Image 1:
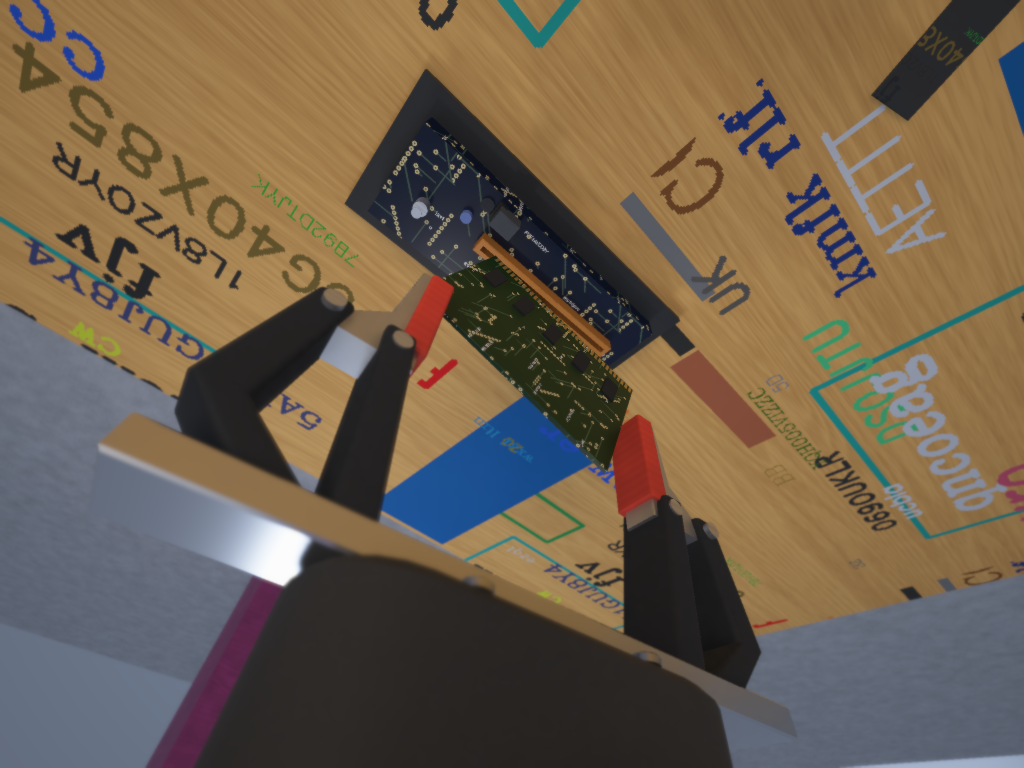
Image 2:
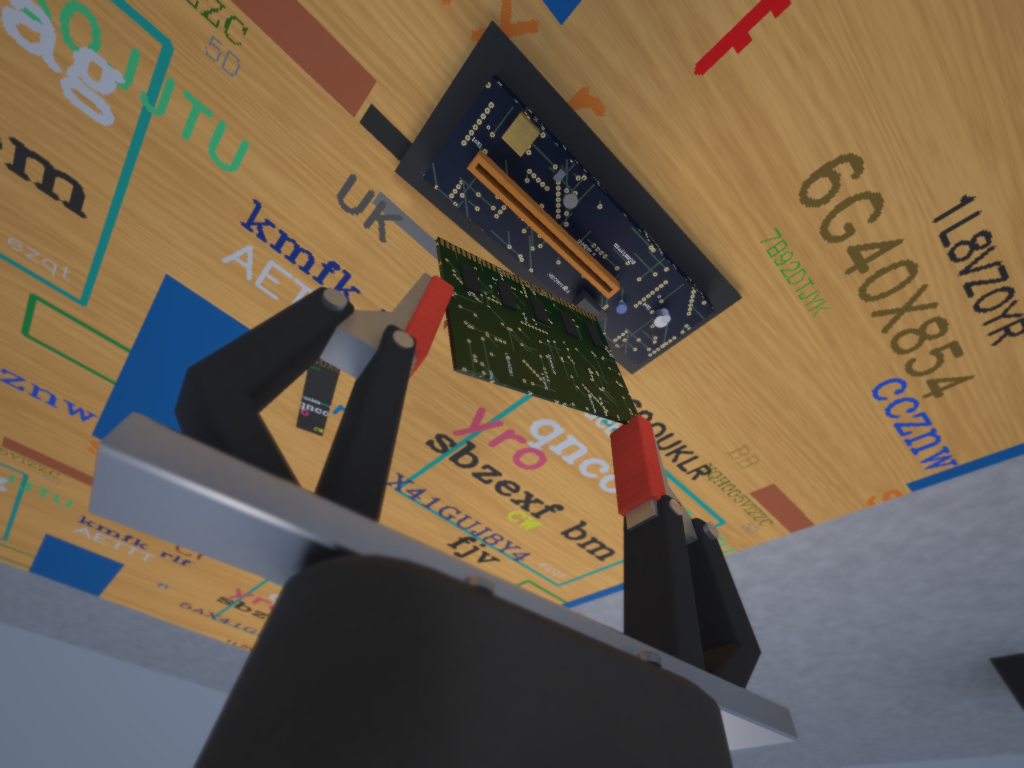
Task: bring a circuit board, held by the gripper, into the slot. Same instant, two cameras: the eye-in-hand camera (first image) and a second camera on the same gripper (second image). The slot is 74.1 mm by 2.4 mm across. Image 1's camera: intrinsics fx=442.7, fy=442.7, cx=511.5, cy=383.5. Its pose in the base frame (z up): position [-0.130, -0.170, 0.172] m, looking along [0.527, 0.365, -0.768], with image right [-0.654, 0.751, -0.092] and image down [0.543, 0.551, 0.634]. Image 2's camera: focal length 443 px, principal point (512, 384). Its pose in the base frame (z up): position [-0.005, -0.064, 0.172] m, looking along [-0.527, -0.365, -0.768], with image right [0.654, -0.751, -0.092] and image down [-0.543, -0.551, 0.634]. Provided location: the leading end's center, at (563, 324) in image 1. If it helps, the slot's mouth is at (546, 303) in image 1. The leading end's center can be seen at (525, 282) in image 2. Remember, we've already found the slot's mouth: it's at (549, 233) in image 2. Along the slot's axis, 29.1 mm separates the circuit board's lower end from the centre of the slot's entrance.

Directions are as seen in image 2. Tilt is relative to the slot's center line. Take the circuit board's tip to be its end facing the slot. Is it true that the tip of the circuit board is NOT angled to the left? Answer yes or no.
no
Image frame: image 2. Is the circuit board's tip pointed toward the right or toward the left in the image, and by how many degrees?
Toward the left, 17°
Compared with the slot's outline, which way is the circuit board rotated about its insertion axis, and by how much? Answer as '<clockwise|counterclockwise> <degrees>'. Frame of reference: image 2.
counterclockwise 4
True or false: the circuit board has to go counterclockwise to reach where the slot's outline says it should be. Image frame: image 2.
False.
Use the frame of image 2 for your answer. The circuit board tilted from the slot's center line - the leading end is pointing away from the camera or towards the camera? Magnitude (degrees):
Towards, 12°
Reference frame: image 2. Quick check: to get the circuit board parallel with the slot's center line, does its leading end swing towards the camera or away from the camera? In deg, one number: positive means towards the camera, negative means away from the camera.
-12
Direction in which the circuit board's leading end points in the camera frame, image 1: [0.36, -0.41, 0.84]
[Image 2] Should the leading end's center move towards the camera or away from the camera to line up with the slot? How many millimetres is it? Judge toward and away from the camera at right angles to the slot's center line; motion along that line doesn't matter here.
Towards, 7.8 mm
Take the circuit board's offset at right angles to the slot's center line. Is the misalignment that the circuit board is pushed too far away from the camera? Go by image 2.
Yes
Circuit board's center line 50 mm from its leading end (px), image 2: (560, 391)
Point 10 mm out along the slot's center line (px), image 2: (548, 243)
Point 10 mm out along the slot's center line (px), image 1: (545, 314)
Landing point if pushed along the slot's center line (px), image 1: (563, 288)
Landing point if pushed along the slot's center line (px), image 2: (530, 250)
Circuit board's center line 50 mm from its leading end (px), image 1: (518, 375)
